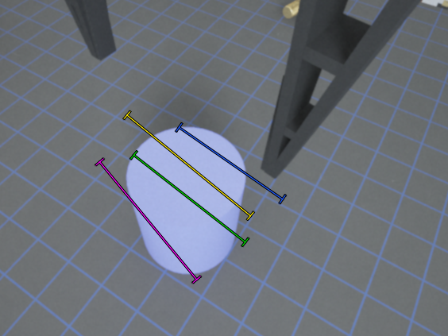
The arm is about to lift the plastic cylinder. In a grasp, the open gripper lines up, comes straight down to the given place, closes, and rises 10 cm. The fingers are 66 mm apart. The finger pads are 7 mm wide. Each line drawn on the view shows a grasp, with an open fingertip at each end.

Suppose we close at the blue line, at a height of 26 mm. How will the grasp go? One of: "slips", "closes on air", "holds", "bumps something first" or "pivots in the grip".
closes on air
